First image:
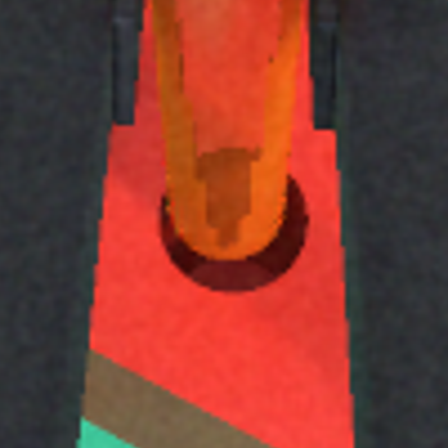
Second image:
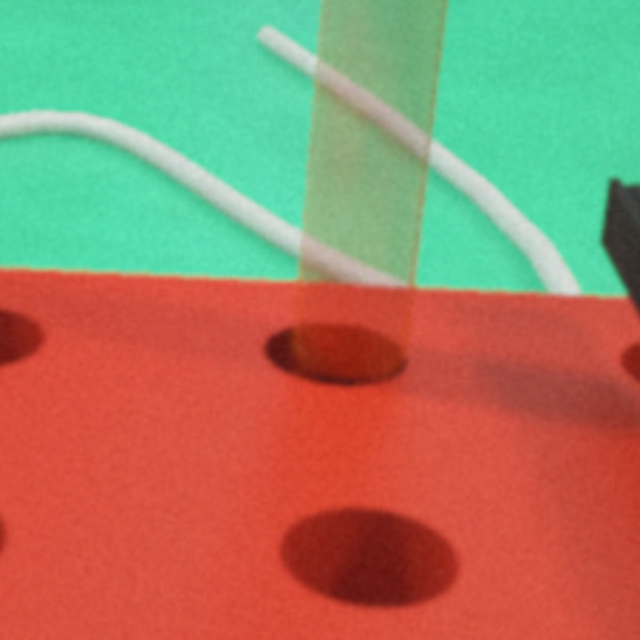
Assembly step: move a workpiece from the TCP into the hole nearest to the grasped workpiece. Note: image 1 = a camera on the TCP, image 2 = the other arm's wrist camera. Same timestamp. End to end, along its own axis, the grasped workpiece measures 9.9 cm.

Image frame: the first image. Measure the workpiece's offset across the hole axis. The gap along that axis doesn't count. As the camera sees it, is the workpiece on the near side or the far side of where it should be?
the far side
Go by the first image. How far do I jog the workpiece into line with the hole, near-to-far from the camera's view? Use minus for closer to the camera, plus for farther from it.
-1.4 mm
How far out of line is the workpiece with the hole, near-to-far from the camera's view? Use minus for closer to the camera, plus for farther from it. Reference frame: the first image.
+1.4 mm
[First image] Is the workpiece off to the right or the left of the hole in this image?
The left
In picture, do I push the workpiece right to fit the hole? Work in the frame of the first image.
Yes
